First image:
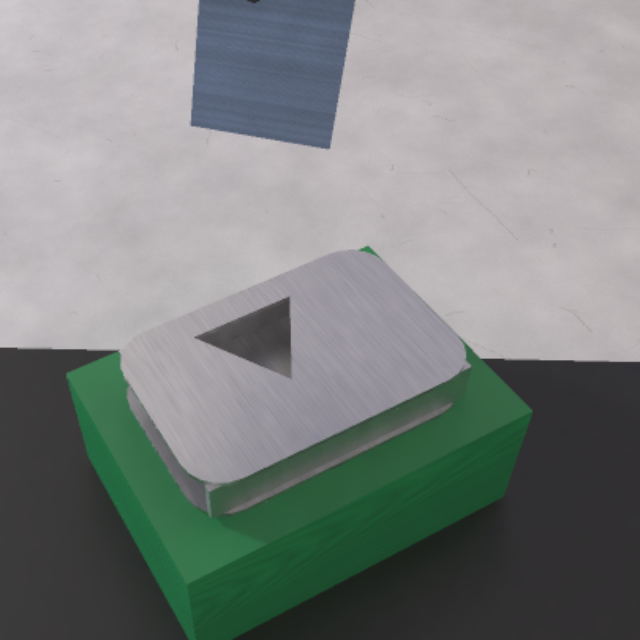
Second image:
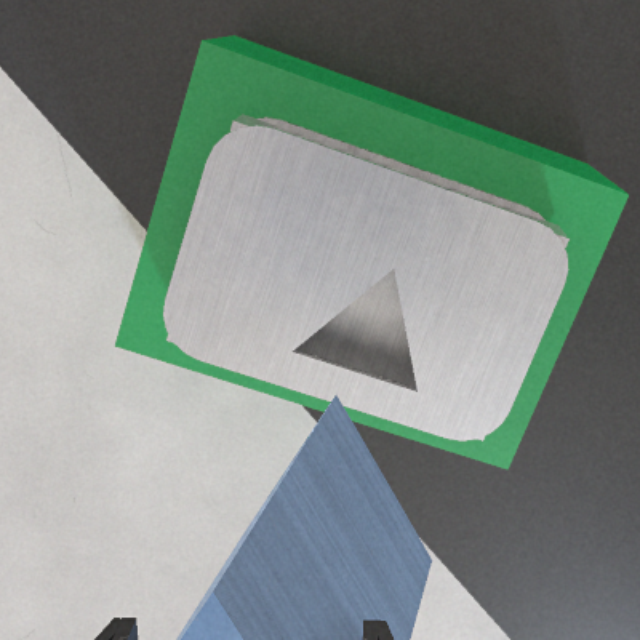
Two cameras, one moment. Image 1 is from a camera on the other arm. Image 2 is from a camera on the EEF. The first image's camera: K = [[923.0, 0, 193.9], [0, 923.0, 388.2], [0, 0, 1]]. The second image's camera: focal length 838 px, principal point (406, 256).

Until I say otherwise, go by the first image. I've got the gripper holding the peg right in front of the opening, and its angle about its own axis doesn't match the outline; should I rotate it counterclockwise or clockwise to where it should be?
Rotate it 18° clockwise.

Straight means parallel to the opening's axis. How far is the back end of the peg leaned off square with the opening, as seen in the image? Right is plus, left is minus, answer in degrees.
7°

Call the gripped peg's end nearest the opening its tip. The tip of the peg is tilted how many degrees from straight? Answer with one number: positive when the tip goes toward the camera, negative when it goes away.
+11°

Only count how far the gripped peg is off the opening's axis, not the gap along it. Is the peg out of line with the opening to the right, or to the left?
right

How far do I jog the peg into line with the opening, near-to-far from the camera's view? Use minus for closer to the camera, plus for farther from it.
-2 mm

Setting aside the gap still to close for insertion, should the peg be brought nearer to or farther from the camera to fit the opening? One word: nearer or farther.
nearer

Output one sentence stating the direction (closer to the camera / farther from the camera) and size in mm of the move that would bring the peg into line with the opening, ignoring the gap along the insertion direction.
Move it 2 mm closer to the camera.
